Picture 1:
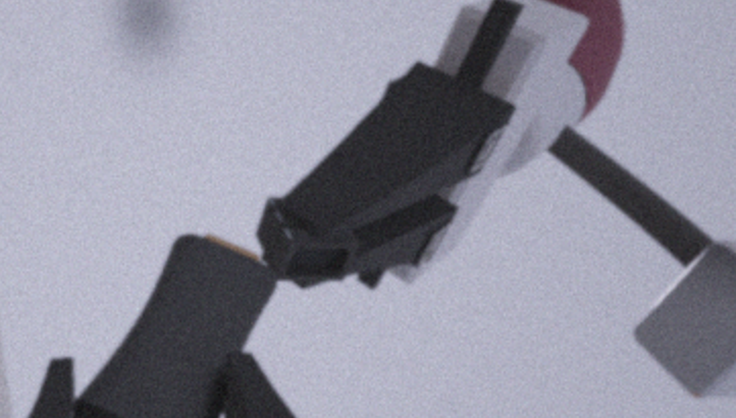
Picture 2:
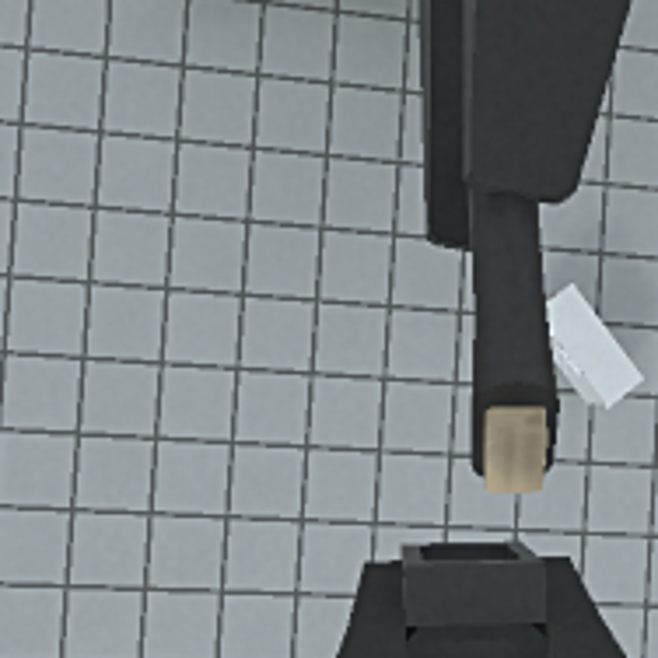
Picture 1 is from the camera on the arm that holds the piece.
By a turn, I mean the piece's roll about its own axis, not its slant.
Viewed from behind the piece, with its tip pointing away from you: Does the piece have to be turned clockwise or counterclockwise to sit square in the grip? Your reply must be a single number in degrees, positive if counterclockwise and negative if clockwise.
+13
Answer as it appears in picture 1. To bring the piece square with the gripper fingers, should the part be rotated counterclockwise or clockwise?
counterclockwise
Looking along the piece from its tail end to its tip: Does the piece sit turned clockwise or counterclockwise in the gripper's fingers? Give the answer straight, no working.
clockwise
